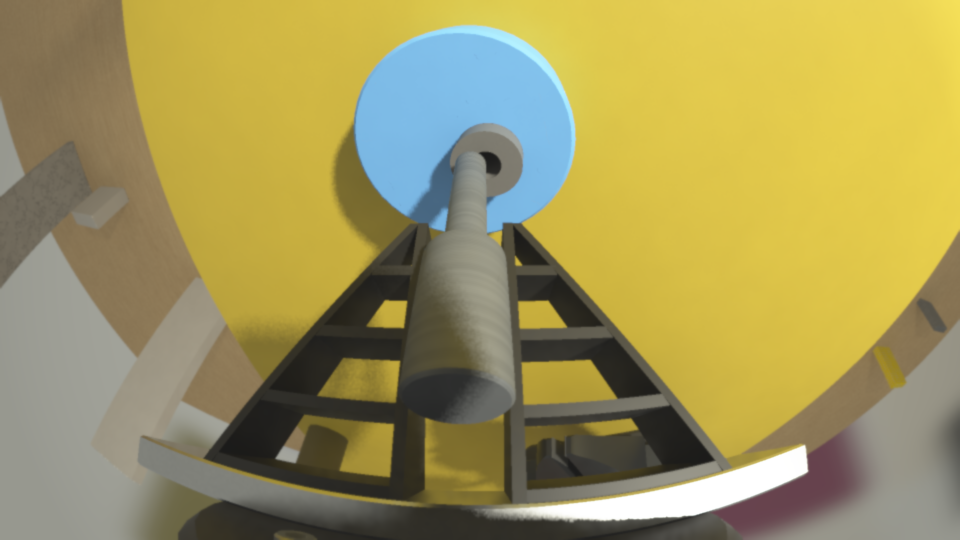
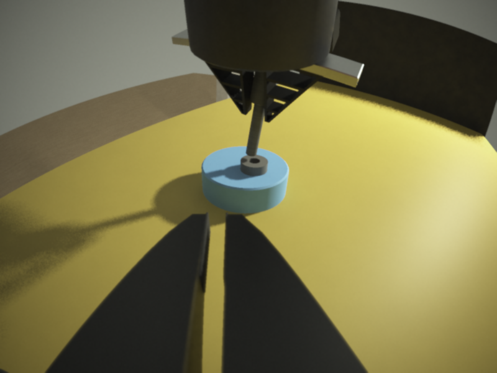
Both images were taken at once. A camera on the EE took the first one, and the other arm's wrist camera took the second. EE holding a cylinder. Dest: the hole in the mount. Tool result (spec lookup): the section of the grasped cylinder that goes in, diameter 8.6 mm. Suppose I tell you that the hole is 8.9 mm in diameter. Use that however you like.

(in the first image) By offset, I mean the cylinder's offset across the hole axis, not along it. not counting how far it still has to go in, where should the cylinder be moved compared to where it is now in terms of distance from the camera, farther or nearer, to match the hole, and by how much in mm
farther, 1 mm
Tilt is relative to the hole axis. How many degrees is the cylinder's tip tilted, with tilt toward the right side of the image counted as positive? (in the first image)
-6.3°
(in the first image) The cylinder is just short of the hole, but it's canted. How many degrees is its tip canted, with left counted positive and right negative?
+6.3°
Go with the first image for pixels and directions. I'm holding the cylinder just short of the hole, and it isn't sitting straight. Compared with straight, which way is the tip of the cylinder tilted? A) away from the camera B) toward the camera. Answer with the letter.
A
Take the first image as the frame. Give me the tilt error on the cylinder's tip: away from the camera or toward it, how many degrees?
Away from the camera, 2.1°
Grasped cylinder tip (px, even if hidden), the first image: (470, 164)
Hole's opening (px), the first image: (486, 165)
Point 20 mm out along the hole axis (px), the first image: (477, 199)
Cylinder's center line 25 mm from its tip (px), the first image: (467, 212)
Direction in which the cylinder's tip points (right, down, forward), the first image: [0.00, -0.66, 0.75]
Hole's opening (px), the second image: (254, 160)
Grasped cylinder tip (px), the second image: (251, 153)
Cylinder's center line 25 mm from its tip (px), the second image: (256, 124)
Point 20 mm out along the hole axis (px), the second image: (255, 136)
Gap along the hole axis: 4 mm
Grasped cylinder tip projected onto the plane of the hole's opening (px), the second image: (250, 158)
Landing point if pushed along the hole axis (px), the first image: (472, 158)
